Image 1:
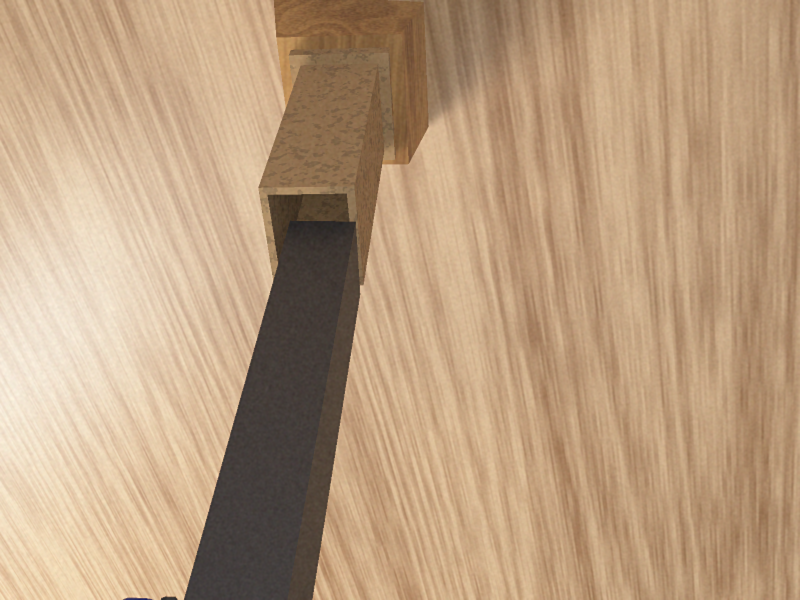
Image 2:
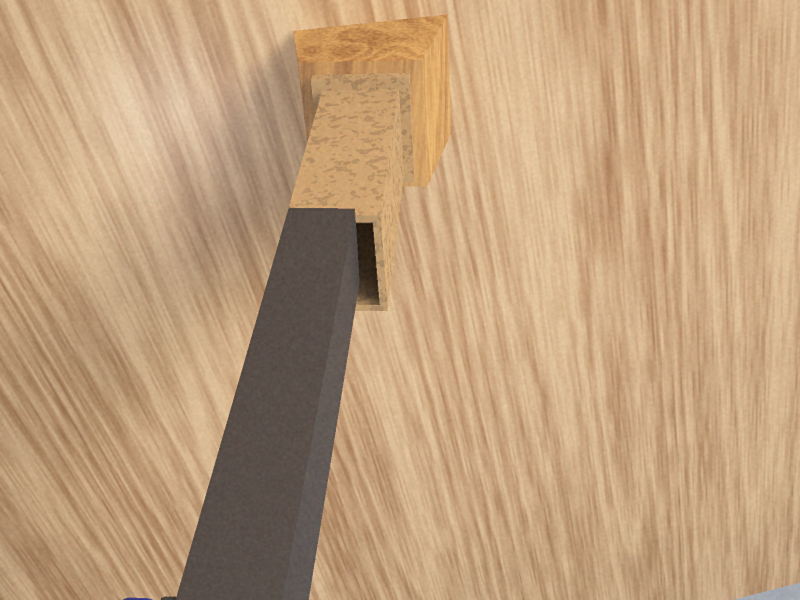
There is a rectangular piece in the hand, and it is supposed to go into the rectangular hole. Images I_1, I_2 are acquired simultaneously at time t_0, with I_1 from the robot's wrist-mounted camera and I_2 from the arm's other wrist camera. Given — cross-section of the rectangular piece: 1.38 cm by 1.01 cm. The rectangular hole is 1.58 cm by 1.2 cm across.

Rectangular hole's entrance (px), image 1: (312,238)
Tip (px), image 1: (326,258)
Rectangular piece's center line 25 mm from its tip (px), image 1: (303,362)
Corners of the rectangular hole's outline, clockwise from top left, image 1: (267,194), (346,193), (355,279), (280,279)
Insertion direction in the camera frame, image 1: [0.06, -0.60, 0.80]
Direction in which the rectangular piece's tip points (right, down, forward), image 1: [0.06, -0.60, 0.80]
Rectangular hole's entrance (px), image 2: (338,265)
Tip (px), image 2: (325,246)
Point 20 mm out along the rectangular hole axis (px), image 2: (322,346)
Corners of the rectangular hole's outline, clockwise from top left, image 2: (294,223), (372,222), (379,304), (306,305)
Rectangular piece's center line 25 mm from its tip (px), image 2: (302,349)
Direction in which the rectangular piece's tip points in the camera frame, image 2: [0.06, -0.60, 0.80]
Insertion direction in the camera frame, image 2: [0.06, -0.60, 0.80]
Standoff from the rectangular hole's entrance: 0 mm
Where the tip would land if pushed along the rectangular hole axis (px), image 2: (325,245)
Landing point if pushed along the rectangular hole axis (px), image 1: (326,258)
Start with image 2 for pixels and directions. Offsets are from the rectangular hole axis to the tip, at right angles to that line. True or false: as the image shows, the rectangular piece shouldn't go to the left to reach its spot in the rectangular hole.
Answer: True
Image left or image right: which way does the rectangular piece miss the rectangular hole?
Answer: Image left
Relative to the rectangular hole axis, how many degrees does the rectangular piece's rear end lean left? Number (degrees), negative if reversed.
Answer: 0
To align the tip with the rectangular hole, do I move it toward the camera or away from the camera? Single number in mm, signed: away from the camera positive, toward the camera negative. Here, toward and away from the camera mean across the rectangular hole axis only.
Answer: 3
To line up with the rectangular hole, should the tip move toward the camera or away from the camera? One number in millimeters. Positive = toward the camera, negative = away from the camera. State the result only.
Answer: -3
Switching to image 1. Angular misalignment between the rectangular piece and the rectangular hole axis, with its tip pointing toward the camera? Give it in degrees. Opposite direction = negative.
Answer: 0
